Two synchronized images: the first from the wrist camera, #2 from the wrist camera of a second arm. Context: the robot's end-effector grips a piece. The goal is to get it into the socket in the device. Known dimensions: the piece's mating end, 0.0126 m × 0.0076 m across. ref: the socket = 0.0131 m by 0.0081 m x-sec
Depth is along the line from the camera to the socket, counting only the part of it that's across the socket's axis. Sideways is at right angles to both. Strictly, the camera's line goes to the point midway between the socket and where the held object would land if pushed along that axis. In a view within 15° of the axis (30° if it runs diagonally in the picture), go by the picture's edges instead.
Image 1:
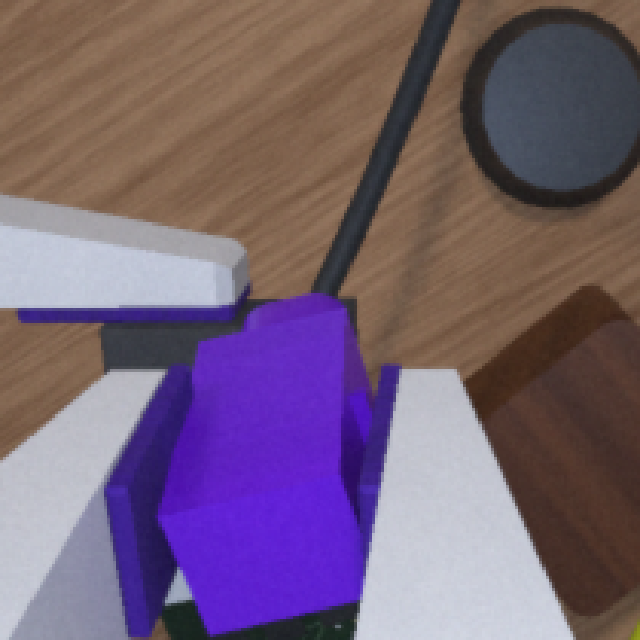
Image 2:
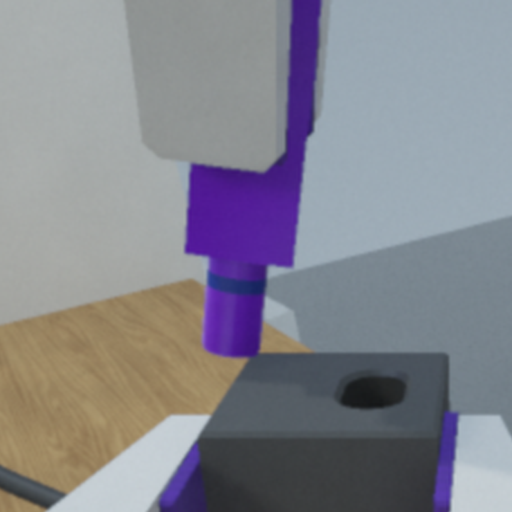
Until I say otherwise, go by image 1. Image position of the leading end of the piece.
[297, 326]

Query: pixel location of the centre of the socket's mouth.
[233, 481]

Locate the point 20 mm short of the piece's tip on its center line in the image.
[288, 408]

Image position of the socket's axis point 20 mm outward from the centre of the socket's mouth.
[204, 546]

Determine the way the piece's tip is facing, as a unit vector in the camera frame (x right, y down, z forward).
[-0.11, -0.53, 0.84]

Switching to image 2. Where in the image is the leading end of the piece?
[231, 343]

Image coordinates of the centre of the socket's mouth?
[373, 388]

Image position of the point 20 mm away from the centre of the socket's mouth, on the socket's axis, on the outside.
[363, 233]

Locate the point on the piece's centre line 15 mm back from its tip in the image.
[240, 234]

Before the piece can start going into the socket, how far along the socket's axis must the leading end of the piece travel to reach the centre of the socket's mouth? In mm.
2.9 mm

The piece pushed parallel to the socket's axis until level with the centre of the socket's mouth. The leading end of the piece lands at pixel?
[233, 363]

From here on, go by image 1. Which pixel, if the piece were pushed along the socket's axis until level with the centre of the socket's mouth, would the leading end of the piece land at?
[299, 320]

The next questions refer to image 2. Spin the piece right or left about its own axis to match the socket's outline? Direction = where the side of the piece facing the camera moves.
Left

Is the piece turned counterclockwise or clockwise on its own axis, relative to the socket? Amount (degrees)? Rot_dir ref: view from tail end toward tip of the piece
13° counterclockwise

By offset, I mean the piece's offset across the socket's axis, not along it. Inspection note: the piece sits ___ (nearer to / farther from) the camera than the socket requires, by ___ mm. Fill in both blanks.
Farther from, 13.3 mm

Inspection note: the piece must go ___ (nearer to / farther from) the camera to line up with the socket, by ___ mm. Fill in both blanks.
Nearer to, 13.3 mm

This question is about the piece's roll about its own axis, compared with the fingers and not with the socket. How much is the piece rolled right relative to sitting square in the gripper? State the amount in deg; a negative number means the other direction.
12

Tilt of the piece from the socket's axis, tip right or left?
Left

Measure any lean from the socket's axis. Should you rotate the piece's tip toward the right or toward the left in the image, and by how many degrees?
Toward the right, 11°

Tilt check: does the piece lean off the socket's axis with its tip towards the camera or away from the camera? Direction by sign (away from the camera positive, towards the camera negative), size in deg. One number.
-1

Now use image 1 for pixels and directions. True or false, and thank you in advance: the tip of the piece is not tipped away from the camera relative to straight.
True

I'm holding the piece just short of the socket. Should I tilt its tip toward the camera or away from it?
Away from the camera.
